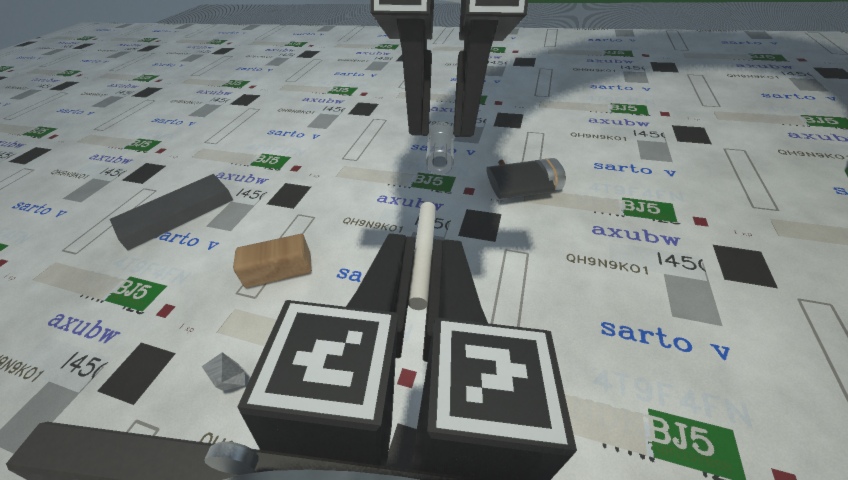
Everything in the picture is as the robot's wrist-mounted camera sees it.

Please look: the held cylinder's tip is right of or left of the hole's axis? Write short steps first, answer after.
Tip at (428, 208), hole at (439, 163)
Gap along the axis ≈ 22.0 mm
Pushed straight in, it lands at (430, 170)
Its miss has a component of 8.5 px left
Scale that way ≈ 3.0 px/mm
Offset = 8.5 / 3.0 = 2.8 mm
Answer: left
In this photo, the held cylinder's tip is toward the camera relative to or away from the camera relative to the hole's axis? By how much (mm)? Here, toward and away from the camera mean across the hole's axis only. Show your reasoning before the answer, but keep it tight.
Tip at (428, 208), hole at (439, 163)
Gap along the axis ≈ 22.0 mm
Pushed straight in, it lands at (430, 170)
Its miss has a component of 7.6 px away from the camera
Scale that way ≈ 2.67 px/mm
Offset = 7.6 / 2.67 = 2.8 mm
Answer: 2.8 mm away
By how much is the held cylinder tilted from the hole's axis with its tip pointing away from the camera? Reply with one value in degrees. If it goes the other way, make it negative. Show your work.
If it were straight, the held cylinder would be seen about 35° from end-on
It's seen about 37° from end-on
Its tail end leans 37 - 35 = 2° away from the camera, so its tip points toward the camera
Answer: -2
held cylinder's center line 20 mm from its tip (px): (422, 255)
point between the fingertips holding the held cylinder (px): (423, 252)
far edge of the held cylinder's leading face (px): (427, 214)
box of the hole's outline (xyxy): [432, 156, 447, 169]
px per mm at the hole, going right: 3.0
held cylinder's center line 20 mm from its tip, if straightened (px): (424, 254)
